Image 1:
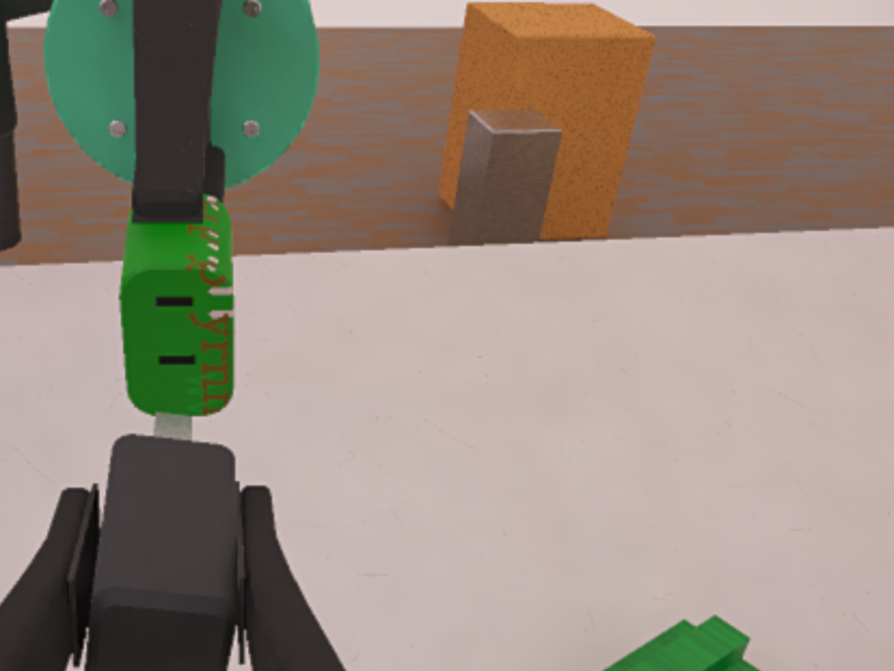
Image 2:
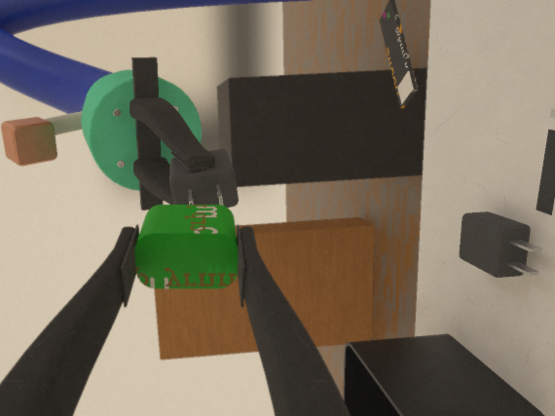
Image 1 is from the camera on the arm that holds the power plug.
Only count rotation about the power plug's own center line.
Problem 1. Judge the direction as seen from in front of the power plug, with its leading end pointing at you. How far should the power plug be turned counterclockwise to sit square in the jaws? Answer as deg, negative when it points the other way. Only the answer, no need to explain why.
-9
